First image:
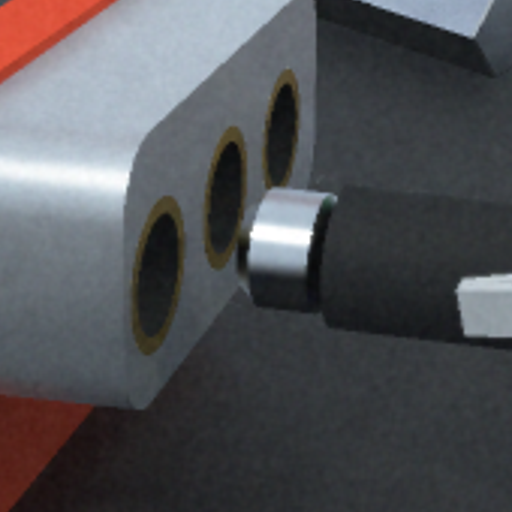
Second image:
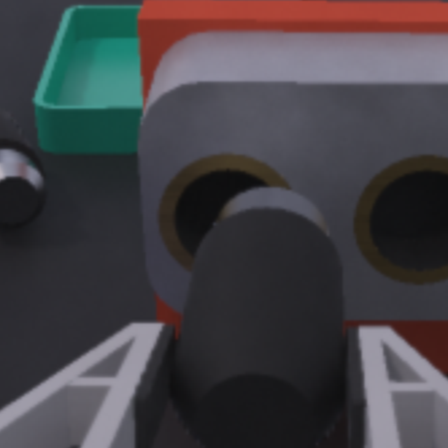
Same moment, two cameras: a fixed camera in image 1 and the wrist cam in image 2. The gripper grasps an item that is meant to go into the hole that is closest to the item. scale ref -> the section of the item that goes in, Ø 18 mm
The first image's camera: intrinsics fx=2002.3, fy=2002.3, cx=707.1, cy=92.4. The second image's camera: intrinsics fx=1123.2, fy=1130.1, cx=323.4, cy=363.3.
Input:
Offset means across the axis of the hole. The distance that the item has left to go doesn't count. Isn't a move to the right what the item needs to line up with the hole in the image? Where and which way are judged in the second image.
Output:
No
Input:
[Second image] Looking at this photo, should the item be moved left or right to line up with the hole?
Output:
It should be moved left.
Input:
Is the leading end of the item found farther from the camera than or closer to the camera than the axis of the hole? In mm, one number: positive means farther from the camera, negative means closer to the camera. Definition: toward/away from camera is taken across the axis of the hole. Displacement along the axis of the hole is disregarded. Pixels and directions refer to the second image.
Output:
-4
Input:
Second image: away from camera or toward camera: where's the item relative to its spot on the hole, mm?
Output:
toward camera, 4 mm
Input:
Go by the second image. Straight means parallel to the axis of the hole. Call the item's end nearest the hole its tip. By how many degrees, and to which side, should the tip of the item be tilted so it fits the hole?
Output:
2° to the left
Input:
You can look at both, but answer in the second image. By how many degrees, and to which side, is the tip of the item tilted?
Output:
2° to the right
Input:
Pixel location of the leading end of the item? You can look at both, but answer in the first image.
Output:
[250, 245]
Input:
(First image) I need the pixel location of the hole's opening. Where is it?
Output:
[158, 274]
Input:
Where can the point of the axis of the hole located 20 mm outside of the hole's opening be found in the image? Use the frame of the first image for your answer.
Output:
[292, 288]
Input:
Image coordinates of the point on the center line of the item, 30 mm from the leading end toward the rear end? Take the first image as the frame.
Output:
[447, 268]
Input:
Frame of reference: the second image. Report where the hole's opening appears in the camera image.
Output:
[229, 221]
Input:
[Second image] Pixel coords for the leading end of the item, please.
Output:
[271, 234]
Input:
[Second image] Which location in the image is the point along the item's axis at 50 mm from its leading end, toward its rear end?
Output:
[255, 418]
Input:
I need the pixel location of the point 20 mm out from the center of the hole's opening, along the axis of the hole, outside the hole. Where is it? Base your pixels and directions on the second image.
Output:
[225, 277]
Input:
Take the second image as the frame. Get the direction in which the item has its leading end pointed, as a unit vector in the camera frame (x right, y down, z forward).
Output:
[0.00, -0.53, 0.85]
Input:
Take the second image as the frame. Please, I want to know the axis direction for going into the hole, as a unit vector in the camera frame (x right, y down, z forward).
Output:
[-0.04, -0.53, 0.85]
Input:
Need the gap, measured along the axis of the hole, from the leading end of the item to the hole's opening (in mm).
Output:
12 mm
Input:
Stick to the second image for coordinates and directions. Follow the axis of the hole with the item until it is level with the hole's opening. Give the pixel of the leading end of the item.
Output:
[271, 203]
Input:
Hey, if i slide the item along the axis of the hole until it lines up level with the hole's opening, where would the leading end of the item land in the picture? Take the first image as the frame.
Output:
[174, 237]
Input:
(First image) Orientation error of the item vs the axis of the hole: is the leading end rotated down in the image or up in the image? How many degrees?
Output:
up, 1°
